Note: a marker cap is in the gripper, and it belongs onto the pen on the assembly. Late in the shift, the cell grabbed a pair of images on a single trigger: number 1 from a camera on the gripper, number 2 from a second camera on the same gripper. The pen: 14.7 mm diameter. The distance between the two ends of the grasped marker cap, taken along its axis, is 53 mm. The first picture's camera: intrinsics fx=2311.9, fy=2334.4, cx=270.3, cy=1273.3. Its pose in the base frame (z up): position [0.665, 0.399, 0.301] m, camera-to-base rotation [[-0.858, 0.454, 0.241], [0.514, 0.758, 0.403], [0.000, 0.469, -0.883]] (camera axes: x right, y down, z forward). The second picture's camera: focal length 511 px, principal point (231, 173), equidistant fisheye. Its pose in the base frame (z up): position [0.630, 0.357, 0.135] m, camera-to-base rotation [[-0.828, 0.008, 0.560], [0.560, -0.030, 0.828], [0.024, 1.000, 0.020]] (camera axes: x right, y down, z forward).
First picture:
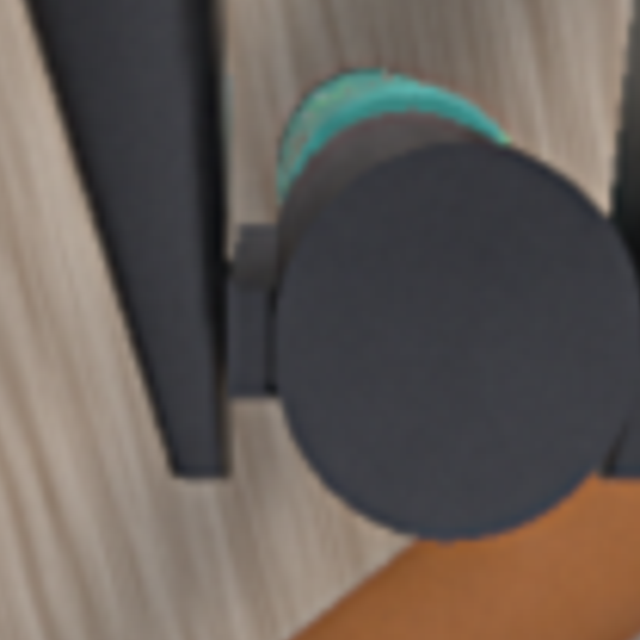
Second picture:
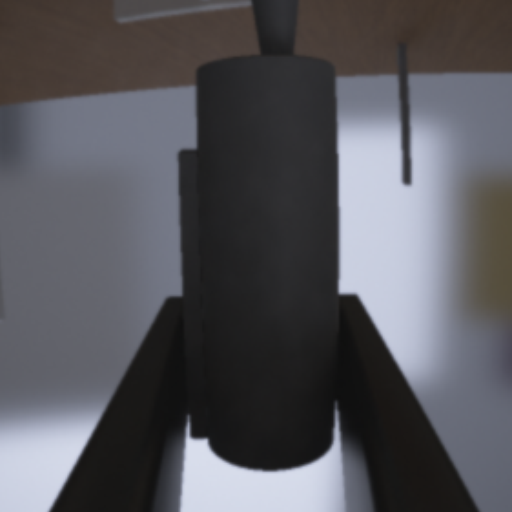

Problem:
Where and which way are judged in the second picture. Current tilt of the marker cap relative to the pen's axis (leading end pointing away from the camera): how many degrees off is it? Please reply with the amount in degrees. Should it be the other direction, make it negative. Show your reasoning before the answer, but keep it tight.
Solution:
Leading end at (265, 68)
50 mm back along its center line: (270, 418)
If it were straight, that would be at (270, 418)
The difference has a component of 0.0 px away from the camera
At about 3.16 px/mm, that's 0.0 / 3.16 = 0.0 mm
Its tail end leans asin(0.0 / 50) = 0° that way
Final answer: 0
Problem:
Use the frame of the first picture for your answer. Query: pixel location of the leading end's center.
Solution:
(404, 259)
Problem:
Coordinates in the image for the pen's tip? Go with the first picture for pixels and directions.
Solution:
(426, 257)
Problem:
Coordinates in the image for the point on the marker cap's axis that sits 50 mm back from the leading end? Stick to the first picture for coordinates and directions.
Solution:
(453, 342)
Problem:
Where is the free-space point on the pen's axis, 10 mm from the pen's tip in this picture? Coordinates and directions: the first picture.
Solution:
(435, 269)
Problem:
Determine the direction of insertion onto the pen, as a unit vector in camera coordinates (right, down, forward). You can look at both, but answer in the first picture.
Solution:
[0.00, -0.47, 0.88]
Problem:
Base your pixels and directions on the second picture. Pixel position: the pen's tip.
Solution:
(277, 57)
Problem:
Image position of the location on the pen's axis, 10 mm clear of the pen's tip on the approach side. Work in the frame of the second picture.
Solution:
(279, 131)
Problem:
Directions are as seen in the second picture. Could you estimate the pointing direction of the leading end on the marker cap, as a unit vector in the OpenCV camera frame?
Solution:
[-0.02, -1.00, -0.02]
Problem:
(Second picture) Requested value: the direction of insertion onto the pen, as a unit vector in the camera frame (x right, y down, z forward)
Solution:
[-0.02, -1.00, -0.02]
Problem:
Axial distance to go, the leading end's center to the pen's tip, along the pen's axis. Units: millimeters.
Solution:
1.4 mm
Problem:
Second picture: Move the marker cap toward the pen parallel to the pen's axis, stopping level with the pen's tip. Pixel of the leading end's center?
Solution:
(265, 58)
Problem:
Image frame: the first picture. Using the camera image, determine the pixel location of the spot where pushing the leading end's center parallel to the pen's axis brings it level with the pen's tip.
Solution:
(403, 257)
